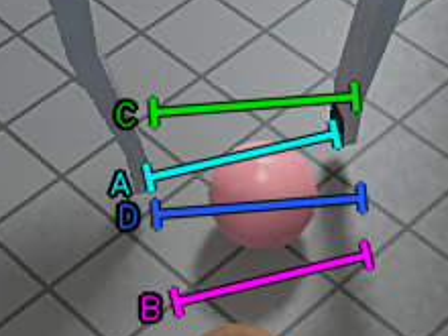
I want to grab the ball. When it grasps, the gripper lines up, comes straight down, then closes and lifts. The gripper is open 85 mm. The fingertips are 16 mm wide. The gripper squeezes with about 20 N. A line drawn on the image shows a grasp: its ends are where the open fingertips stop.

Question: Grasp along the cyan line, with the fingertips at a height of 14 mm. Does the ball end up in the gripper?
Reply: No.
